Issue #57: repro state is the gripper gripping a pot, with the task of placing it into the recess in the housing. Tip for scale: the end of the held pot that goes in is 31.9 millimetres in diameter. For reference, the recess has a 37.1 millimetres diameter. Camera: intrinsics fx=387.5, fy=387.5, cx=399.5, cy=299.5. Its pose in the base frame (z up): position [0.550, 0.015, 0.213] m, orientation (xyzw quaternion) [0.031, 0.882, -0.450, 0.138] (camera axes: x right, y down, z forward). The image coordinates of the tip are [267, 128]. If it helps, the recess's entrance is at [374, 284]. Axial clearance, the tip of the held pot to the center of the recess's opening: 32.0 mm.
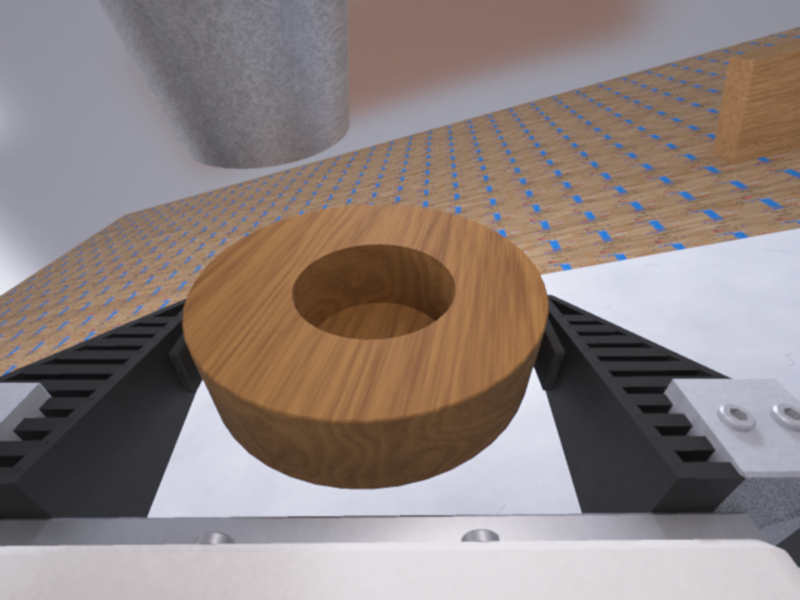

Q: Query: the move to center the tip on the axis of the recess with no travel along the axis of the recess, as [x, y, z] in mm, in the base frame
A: [-19.4, 5.7, -5.6]

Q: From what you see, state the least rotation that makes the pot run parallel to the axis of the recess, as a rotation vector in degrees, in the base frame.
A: [9, 0, 2]

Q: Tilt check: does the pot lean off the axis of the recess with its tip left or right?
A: Right

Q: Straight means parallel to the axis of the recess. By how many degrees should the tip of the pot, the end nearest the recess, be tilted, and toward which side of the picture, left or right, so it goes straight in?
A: 3° to the left

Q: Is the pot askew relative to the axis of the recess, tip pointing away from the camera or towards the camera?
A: Away

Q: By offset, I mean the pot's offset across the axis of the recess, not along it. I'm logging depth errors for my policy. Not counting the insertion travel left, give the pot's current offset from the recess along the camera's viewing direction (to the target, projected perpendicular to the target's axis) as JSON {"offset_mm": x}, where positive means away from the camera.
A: {"offset_mm": 11.0}

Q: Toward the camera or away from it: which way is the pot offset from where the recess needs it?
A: Away

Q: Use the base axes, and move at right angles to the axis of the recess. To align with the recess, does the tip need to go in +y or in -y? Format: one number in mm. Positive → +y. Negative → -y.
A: +5.7

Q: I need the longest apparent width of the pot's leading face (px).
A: 171 px

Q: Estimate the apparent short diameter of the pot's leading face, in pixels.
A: 67 px

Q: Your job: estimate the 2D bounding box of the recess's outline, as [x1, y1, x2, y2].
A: [292, 244, 455, 339]

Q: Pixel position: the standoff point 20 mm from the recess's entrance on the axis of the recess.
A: [370, 201]

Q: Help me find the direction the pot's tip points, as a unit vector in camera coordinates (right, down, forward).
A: [0.02, 0.69, 0.73]

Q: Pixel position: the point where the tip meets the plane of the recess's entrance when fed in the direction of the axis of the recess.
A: [295, 267]
